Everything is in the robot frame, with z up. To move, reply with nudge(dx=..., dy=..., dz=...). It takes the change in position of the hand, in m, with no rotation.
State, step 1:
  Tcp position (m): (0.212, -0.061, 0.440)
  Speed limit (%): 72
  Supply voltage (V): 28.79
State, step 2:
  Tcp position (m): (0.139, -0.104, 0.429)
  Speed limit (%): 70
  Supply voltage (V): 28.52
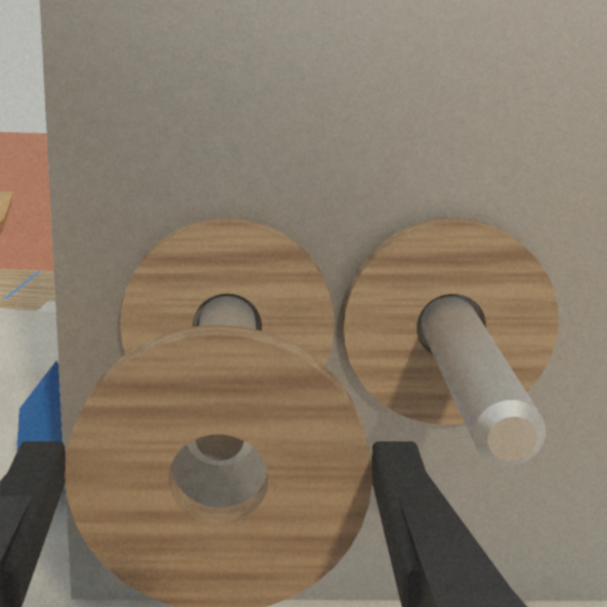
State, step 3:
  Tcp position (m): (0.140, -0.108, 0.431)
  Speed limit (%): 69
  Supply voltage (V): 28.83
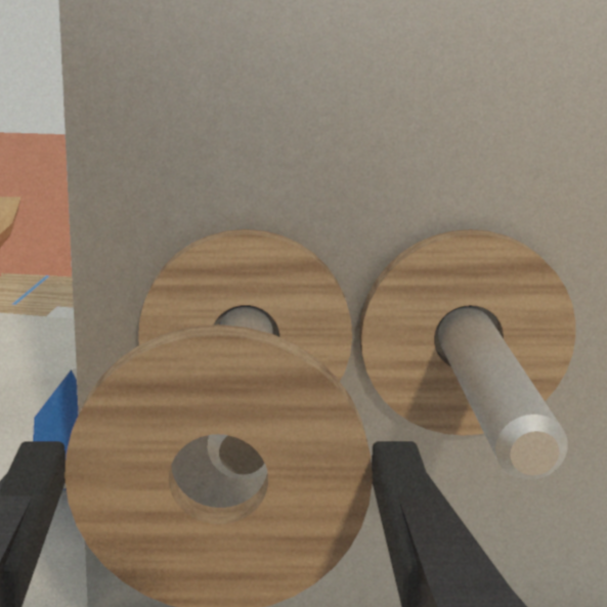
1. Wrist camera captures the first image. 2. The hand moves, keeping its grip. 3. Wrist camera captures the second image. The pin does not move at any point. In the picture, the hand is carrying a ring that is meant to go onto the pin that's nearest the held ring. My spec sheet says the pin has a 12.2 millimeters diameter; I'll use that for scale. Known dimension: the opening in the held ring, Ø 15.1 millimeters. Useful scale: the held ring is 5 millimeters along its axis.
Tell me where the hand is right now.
(0.140, -0.108, 0.431)
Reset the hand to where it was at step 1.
nudge(dx=0.072, dy=0.047, dz=0.009)
